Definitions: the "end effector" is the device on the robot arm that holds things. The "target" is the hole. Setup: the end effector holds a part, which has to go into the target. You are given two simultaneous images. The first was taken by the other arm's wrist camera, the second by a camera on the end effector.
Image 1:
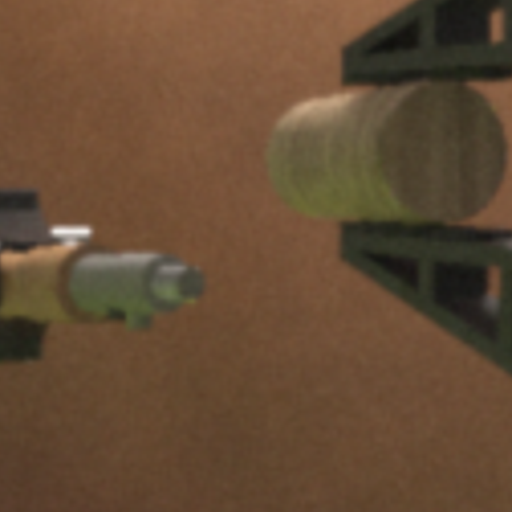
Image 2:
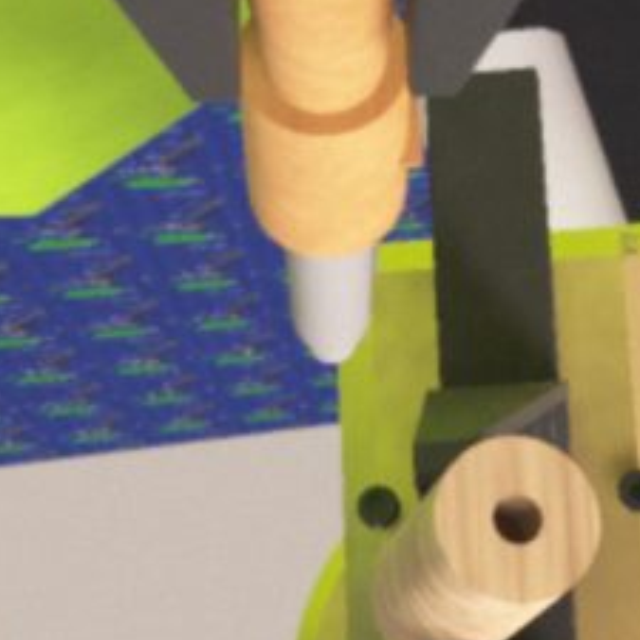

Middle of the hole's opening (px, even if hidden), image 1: [321, 159]
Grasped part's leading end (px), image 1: [191, 283]
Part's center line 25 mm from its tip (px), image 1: [112, 283]
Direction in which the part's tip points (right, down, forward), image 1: [0.49, -0.09, -0.87]
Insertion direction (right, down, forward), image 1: [0.35, -0.03, -0.94]
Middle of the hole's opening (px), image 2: [517, 519]
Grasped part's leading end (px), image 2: [331, 340]
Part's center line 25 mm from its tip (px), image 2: [328, 224]
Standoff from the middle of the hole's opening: 2 mm
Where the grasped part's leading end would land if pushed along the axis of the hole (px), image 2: [327, 348]
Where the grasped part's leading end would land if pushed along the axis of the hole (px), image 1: [196, 284]
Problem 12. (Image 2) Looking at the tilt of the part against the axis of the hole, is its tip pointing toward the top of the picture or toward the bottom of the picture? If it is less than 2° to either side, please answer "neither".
Down
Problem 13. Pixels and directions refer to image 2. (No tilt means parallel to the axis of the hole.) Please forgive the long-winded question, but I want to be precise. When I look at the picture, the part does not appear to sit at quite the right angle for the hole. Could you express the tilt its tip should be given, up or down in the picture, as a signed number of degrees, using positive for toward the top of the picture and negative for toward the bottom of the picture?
+3°
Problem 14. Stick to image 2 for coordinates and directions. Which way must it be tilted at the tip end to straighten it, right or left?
left
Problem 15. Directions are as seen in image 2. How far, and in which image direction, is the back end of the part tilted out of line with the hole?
9° to the left
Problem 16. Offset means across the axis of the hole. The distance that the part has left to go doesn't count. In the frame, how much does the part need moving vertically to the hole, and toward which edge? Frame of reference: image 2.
13 mm, toward the bottom edge
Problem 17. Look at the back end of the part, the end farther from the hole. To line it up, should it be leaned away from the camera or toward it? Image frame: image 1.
Away
